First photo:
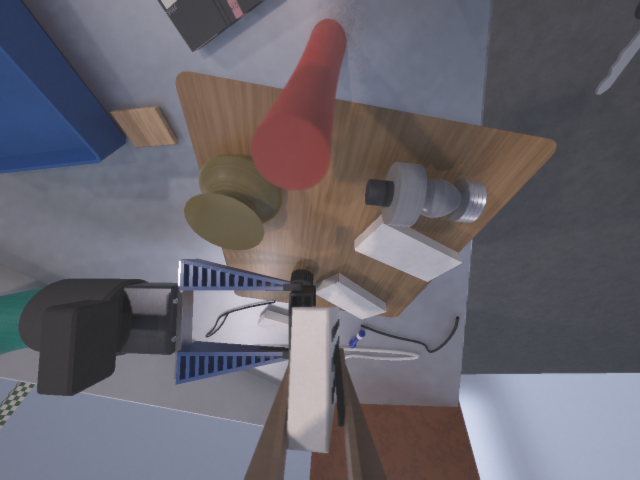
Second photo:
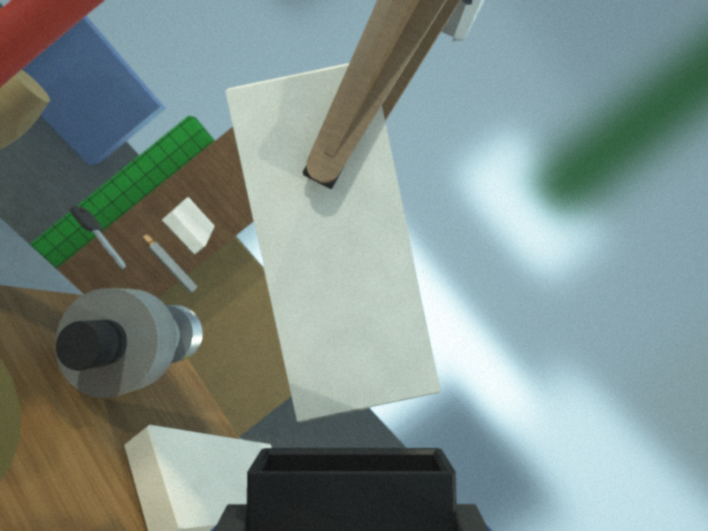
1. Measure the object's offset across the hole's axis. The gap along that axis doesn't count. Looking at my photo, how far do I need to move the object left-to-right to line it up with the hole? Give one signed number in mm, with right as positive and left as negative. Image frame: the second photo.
-5 mm

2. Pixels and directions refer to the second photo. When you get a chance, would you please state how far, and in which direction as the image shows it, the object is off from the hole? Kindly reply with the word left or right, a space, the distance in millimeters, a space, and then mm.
right 5 mm

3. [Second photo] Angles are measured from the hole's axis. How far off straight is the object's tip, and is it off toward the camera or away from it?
7°, away from the camera

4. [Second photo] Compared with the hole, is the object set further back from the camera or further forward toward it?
Further back

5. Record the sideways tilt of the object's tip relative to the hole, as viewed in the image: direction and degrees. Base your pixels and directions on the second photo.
Right, 12°

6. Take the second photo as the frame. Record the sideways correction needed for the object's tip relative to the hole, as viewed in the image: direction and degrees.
Left, 12°
